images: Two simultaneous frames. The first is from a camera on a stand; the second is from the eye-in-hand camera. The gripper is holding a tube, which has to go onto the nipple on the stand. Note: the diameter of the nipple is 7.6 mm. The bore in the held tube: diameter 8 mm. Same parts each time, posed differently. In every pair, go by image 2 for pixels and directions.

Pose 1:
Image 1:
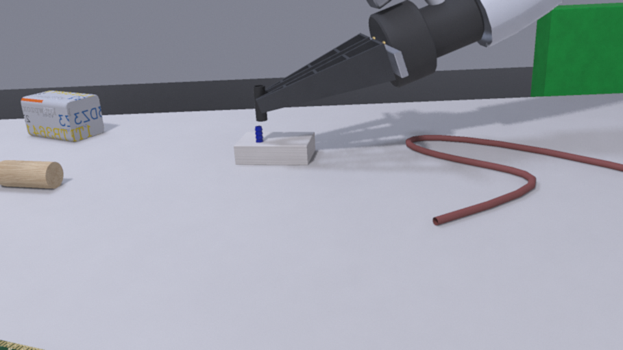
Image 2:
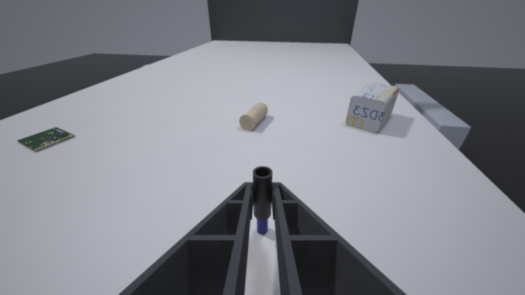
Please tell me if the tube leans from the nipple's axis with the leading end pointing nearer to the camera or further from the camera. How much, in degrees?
0 degrees
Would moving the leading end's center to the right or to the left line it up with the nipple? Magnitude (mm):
0.0 mm
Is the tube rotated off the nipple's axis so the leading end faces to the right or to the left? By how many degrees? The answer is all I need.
0 degrees

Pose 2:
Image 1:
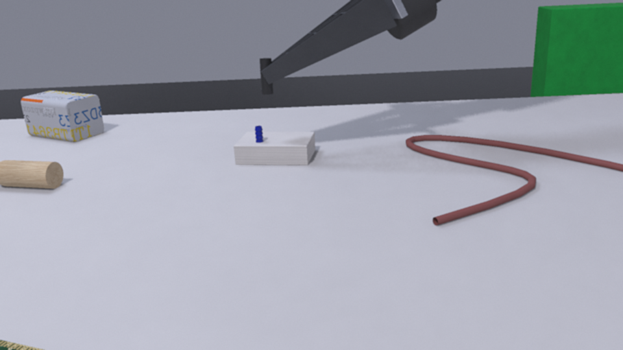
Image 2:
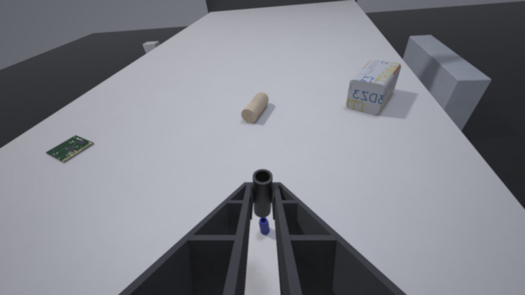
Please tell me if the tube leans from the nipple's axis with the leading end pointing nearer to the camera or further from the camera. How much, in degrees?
Further, 2 degrees
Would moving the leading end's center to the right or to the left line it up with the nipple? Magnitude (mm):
Left, 0.5 mm
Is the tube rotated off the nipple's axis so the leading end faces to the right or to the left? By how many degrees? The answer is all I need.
Left, 6 degrees
